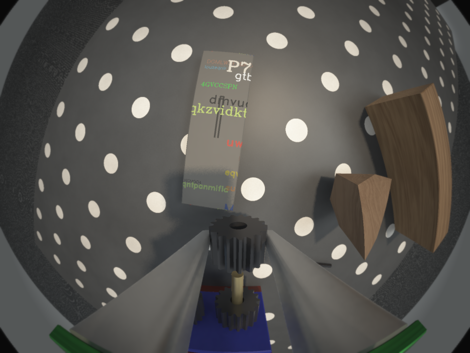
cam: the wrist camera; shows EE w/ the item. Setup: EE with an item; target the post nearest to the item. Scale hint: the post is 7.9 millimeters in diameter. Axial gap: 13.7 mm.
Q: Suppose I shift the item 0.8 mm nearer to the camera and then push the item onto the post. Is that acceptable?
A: Yes. It's already straight, so go ahead.
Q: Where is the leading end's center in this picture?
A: (238, 256)
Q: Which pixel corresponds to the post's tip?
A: (237, 273)
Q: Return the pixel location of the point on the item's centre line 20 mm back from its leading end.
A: (238, 228)
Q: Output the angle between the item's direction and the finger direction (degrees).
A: 90.0°
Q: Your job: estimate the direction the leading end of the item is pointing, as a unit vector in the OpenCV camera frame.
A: [0.00, 0.99, 0.16]
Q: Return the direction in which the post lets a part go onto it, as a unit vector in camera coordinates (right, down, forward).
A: [0.00, 0.99, 0.16]
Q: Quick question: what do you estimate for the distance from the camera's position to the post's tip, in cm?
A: 11.8 cm
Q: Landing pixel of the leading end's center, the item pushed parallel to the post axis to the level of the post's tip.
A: (237, 273)
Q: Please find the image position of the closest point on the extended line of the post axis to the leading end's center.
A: (237, 257)
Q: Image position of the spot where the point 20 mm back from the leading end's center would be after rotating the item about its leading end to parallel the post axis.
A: (238, 228)
